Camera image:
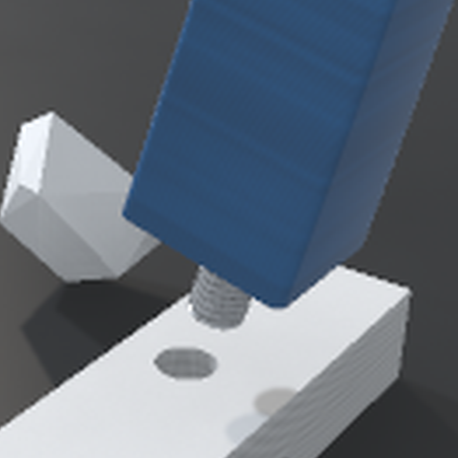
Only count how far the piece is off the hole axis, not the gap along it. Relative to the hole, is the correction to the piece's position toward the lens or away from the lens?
Away from the lens
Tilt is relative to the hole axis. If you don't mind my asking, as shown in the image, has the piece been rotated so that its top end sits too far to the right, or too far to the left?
Its top end sits 13° too far to the right.
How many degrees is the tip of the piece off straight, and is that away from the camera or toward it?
7°, away from the camera
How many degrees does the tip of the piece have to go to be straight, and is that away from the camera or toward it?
7°, toward the camera
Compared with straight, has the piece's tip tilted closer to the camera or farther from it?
Farther from the camera.
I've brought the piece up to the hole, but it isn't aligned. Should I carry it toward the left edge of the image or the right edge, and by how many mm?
The left edge, 4 mm
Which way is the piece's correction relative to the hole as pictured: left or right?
Left
